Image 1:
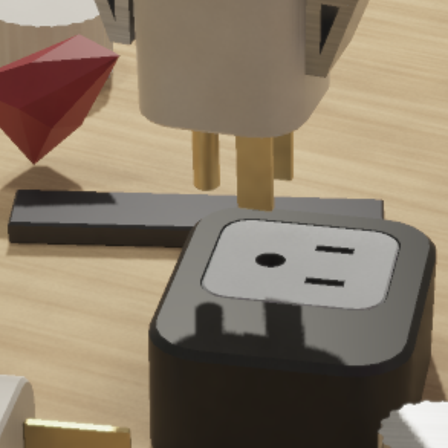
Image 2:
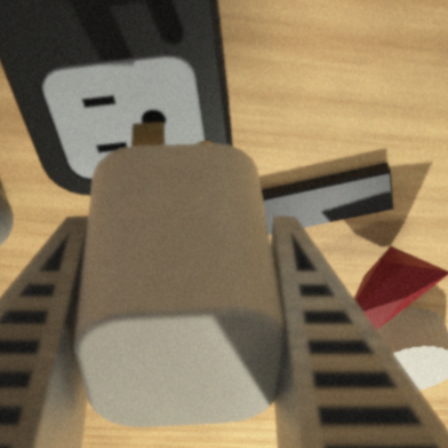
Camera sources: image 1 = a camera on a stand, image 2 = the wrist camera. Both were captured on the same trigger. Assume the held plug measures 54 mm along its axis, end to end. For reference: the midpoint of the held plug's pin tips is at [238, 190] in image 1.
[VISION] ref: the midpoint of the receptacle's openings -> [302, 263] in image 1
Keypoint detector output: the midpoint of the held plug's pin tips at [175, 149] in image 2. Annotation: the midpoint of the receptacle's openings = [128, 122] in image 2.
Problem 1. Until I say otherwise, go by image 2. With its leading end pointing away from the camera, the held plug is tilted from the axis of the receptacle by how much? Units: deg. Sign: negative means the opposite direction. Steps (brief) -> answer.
If it were straight, the held plug would be seen about 38° from end-on
It's seen about 38° from end-on
Its rear end leans 38 - 38 = 0°
Answer: 0

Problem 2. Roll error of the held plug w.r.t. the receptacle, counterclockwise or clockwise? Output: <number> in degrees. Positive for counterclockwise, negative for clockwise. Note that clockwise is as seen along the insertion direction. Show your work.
Across its leading end, its midline runs from [135, 151] to [215, 148]
Matched to the receptacle, that would run from [136, 154] to [214, 144]
So it's rolled about 7° clockwise
Answer: -7

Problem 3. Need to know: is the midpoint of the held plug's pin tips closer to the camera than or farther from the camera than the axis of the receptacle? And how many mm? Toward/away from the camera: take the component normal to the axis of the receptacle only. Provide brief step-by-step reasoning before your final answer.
Image 2: leading end at [175, 149], receptacle at [128, 122]
Image 1: leading end at [238, 190], receptacle at [302, 263]
Let g be the gap along the axis, d the offset away from image 2's camera, and s the offset to the right in image 2
s ≈ 10.6 mm
In image 2 it looks 4.2 mm out along the axis: 0.59 g + 0.81 d - 0.05 s = 4.2
In image 1 it looks 12.6 mm out along the axis: 0.88 g + 0.44 d + 0.17 s = 12.6
Solving: g = 14.7 mm, d = -4.9 mm
Answer: closer, 4.9 mm
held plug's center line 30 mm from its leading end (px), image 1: [234, 32]
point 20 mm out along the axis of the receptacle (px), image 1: [304, 163]
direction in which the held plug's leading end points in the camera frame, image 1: [-0.02, 0.83, 0.56]
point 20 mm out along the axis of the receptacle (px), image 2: [122, 181]
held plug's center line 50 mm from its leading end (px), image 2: [182, 353]
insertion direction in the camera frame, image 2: [-0.03, -0.73, 0.68]
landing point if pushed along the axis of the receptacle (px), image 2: [176, 108]
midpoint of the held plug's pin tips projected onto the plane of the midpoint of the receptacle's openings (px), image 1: [238, 263]

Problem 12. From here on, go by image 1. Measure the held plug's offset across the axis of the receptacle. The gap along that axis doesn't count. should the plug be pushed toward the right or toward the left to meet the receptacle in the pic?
toward the right

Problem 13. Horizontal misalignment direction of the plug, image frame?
left
